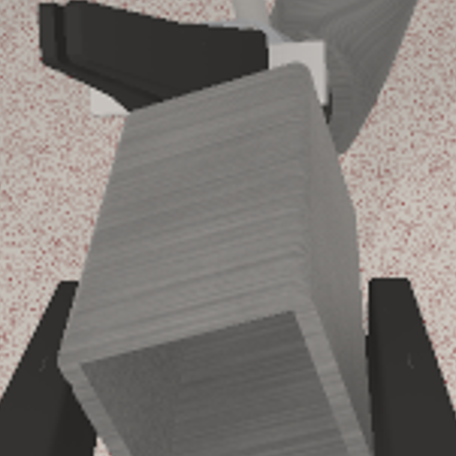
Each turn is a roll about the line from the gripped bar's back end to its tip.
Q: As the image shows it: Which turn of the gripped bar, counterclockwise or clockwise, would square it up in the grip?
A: clockwise
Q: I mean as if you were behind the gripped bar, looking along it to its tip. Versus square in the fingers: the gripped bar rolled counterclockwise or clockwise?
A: counterclockwise
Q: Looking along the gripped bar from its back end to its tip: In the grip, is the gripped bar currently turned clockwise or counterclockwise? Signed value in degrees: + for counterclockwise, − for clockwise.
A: 16.8
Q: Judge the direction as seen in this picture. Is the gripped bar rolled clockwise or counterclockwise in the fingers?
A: counterclockwise
